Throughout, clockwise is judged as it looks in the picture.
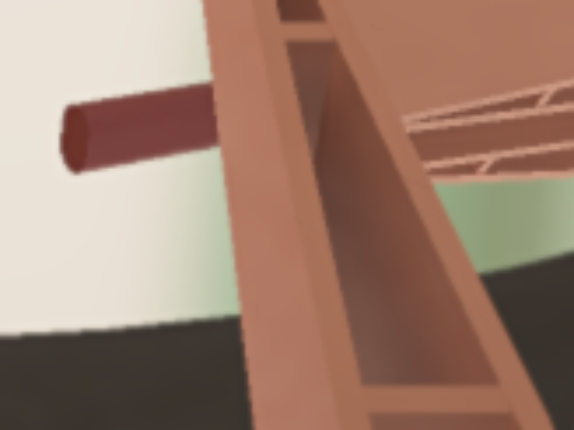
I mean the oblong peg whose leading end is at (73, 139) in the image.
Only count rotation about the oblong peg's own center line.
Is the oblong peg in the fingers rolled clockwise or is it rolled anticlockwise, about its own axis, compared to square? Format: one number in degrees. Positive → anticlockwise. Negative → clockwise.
+30
